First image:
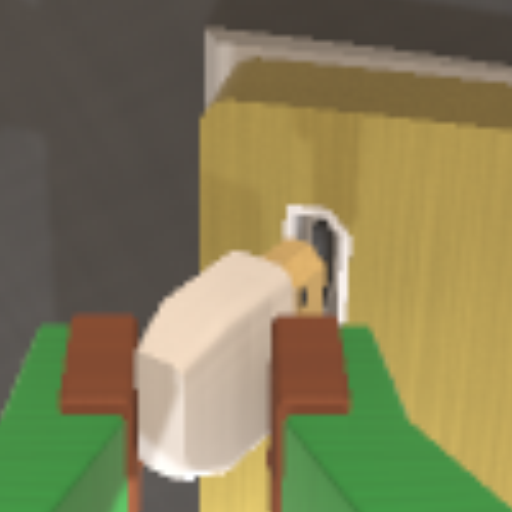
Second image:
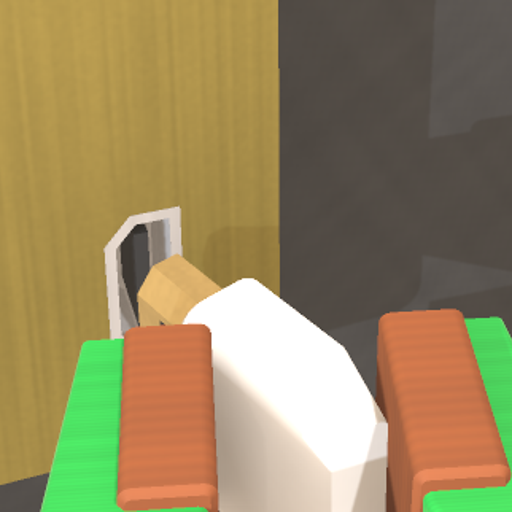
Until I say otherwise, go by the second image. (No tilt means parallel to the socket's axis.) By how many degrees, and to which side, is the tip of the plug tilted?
22° to the left
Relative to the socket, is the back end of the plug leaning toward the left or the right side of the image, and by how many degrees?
Toward the right side, 22 degrees
